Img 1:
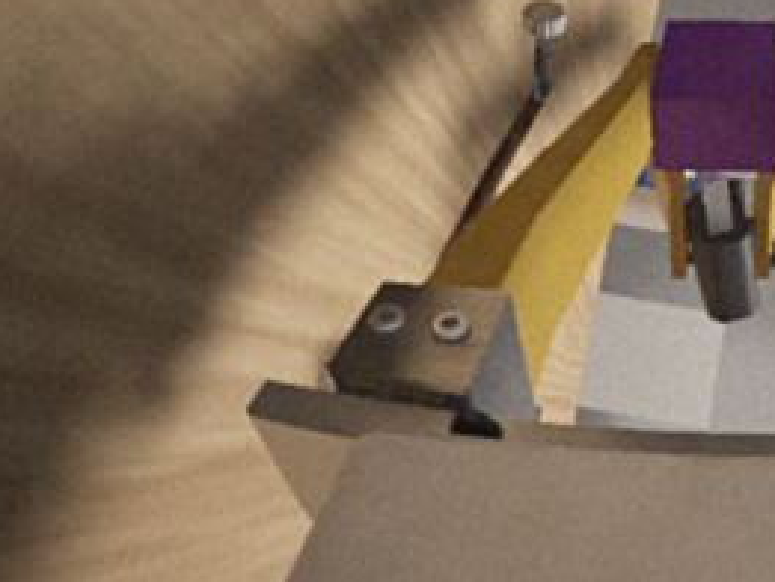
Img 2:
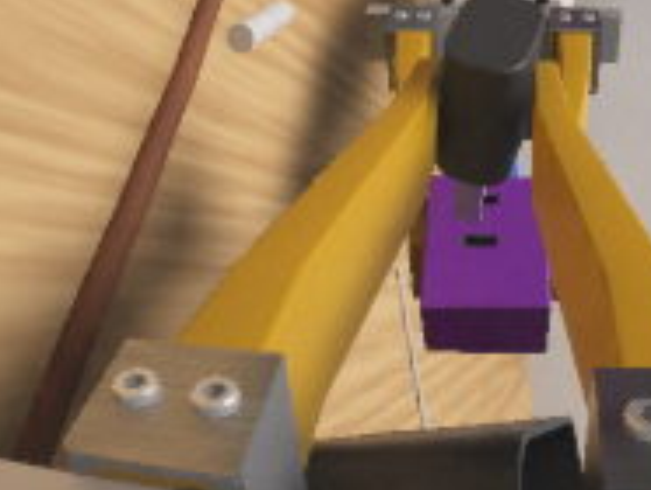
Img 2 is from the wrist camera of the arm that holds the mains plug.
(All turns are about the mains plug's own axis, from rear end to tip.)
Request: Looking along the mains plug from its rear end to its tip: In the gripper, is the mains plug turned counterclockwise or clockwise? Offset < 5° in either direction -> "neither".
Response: clockwise
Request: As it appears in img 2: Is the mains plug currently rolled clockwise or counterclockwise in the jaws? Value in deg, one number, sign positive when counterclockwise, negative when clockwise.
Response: -14
